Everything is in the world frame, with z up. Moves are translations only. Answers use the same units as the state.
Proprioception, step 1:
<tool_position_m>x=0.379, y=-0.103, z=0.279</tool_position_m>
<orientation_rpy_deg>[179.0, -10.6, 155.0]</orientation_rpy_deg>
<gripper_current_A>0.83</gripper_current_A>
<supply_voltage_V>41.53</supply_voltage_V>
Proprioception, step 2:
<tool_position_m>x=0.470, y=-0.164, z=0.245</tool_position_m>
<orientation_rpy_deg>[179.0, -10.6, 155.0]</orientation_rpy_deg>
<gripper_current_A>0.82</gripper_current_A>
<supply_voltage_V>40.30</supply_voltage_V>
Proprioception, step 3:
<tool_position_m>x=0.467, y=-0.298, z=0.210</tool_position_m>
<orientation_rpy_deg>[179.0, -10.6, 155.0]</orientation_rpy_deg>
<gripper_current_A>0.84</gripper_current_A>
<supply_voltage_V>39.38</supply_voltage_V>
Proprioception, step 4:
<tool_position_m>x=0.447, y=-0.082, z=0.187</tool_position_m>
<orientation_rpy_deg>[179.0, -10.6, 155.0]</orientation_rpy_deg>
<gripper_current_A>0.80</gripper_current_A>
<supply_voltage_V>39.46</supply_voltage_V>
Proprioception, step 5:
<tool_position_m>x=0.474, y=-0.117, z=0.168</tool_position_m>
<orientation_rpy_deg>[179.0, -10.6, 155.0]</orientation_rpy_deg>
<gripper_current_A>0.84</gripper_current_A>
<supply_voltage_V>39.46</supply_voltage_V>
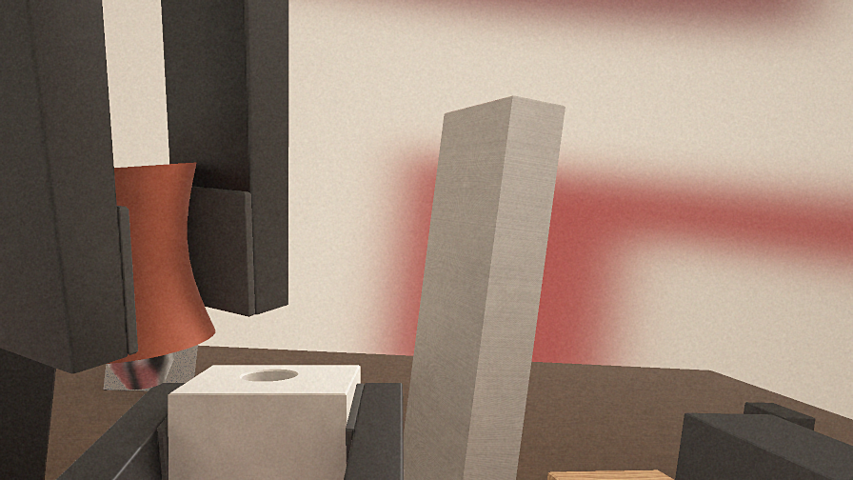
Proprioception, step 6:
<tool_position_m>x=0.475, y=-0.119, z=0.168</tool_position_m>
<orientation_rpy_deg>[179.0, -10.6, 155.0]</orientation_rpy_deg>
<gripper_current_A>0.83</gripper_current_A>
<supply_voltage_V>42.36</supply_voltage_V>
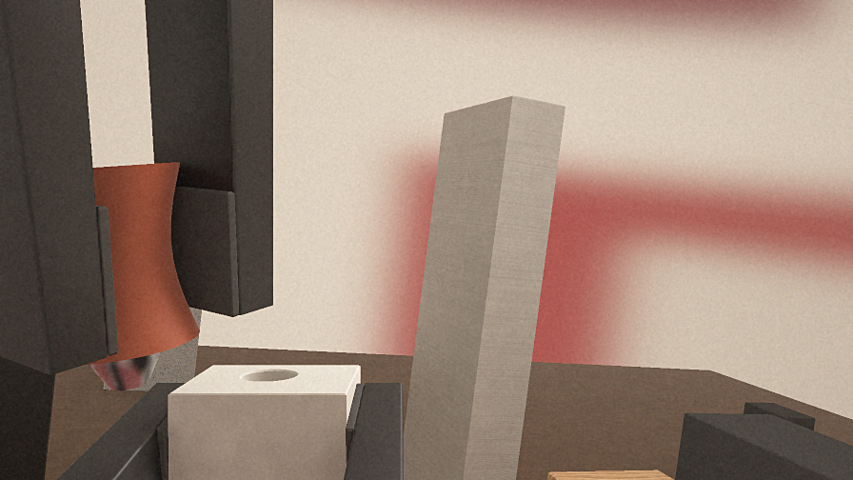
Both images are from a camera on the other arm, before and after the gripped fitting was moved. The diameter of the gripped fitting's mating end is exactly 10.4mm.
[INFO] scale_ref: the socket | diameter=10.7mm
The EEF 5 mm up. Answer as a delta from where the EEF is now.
x=0.000, y=0.000, z=0.005

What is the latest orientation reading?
[179.0, -10.6, 155.0]
